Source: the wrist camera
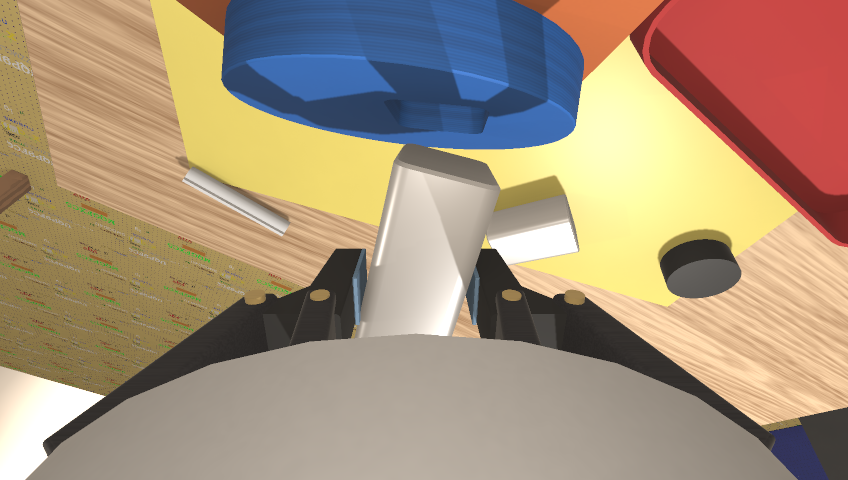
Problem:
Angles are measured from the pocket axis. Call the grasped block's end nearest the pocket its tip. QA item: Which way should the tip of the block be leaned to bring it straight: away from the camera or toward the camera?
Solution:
The tip should be leaned 16° away from the camera.

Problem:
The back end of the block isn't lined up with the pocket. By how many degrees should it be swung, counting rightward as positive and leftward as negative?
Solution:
+8°

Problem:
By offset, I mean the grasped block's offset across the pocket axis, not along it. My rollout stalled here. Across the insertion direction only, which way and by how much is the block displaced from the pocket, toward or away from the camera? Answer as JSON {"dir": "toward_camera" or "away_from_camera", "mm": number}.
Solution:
{"dir": "toward_camera", "mm": 10.8}

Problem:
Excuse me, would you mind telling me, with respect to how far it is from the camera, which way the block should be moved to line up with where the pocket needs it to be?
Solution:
Farther from the camera

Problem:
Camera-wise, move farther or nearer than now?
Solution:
Farther

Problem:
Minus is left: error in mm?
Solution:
4.3 mm

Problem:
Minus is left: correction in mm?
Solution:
-4.3 mm

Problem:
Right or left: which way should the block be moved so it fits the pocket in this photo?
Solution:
left
